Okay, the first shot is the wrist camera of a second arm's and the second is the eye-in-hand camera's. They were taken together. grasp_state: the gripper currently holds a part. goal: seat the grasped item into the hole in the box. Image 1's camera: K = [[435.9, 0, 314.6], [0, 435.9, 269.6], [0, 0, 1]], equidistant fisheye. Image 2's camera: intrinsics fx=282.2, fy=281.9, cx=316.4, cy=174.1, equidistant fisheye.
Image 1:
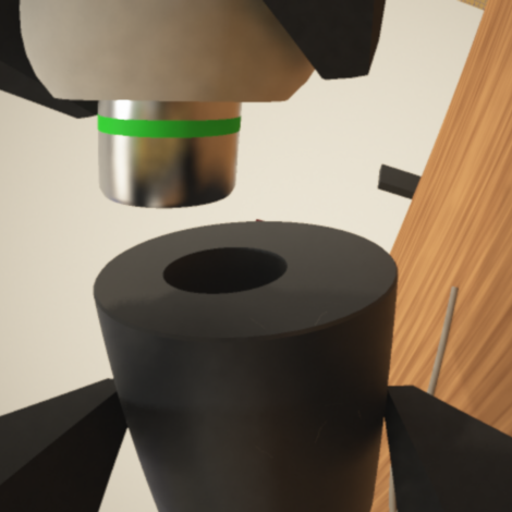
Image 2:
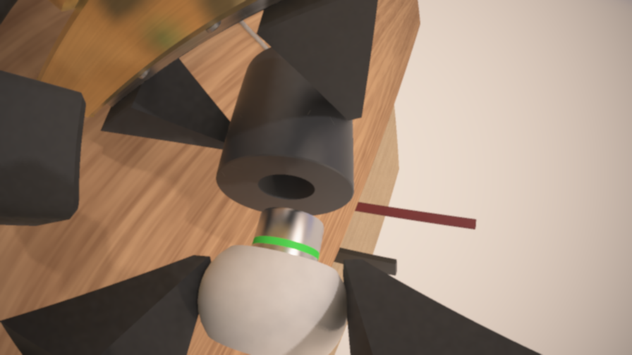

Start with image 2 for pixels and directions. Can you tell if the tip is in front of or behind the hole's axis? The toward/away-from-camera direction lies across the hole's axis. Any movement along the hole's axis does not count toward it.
In front

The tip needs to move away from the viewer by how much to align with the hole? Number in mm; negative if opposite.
8.8

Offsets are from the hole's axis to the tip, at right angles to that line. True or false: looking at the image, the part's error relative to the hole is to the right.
True

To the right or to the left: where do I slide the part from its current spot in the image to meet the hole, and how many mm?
To the left, 3.7 mm

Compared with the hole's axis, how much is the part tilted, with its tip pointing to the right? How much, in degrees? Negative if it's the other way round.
8

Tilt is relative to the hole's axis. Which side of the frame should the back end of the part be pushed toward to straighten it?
Right

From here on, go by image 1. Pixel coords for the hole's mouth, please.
(224, 267)

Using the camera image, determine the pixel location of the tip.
(167, 187)

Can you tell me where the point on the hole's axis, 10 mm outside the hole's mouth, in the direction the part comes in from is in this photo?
(221, 215)

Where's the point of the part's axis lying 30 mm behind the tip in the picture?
(178, 7)

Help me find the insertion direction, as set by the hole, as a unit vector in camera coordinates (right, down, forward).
[0.00, 0.93, 0.37]

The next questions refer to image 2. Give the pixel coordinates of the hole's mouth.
(286, 188)

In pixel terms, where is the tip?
(292, 219)

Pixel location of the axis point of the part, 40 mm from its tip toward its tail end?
(267, 330)

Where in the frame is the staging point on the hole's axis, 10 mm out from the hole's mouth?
(283, 210)

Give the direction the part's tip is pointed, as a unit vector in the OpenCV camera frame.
[0.19, -0.86, 0.47]

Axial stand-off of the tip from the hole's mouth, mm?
16.5 mm

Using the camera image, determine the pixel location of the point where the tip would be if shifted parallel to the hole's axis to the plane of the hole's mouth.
(296, 179)

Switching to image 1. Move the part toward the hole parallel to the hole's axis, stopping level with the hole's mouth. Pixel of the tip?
(176, 278)
